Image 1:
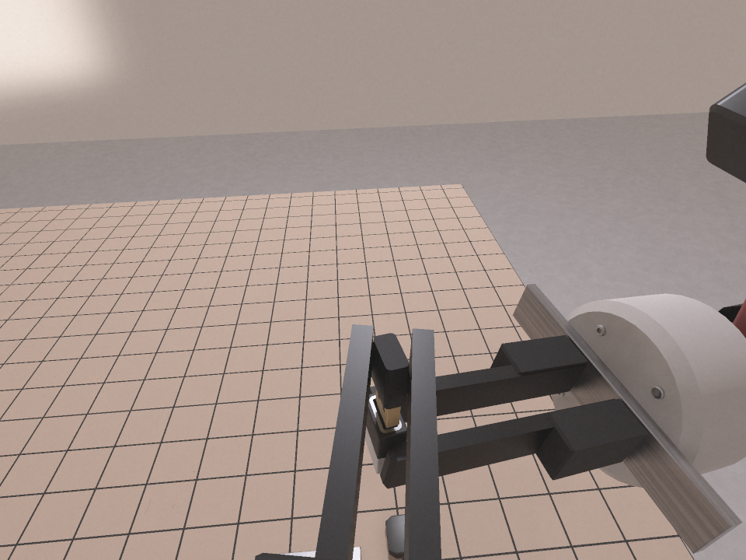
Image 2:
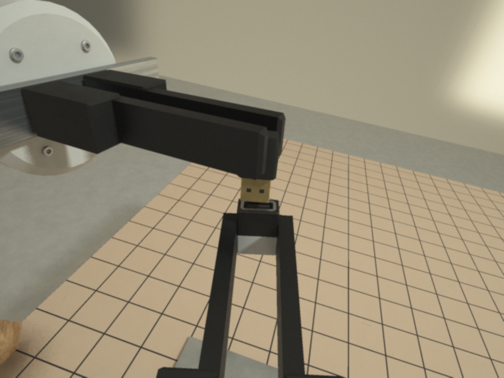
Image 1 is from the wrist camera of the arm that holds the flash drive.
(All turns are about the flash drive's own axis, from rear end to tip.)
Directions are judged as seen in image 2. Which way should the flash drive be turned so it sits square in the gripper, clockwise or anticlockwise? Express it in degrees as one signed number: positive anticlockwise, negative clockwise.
-22
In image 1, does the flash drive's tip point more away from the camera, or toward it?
away
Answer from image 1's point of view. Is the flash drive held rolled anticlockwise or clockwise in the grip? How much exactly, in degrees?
anticlockwise, 22 degrees
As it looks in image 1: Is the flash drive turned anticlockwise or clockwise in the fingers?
anticlockwise
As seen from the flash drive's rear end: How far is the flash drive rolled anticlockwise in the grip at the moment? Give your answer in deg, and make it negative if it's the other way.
22
